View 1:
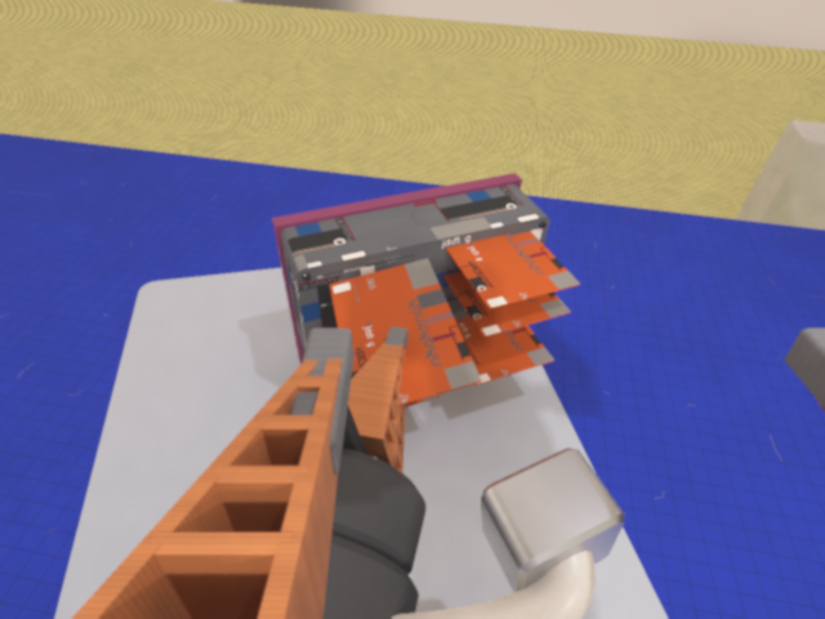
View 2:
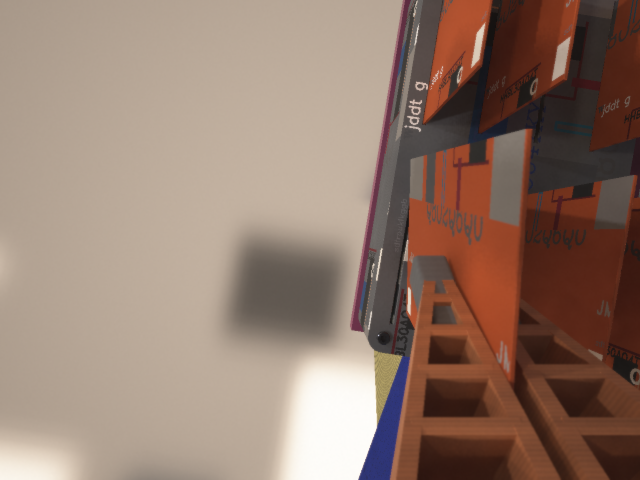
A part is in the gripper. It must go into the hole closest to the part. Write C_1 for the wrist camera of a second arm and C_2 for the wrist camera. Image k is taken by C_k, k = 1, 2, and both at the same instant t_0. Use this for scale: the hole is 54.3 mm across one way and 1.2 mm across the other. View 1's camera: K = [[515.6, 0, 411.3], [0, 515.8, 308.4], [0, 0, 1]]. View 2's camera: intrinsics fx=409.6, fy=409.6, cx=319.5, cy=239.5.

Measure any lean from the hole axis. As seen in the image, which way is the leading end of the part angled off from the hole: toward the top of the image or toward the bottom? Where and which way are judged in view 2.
top
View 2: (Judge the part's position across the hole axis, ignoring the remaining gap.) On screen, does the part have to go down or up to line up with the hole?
Down
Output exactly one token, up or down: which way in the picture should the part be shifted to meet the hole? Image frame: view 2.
down
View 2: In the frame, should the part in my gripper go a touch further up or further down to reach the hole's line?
down
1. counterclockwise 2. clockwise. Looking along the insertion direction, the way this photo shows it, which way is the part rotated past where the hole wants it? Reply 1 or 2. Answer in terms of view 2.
1
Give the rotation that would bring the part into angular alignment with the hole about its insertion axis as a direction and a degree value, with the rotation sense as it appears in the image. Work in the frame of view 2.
clockwise 9 deg
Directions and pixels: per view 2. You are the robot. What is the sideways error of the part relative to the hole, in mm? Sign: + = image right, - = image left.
+1 mm
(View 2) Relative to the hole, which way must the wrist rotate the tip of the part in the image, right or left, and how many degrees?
Left, 2 degrees
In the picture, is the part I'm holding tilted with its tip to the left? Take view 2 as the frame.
No
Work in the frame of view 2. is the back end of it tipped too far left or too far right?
left
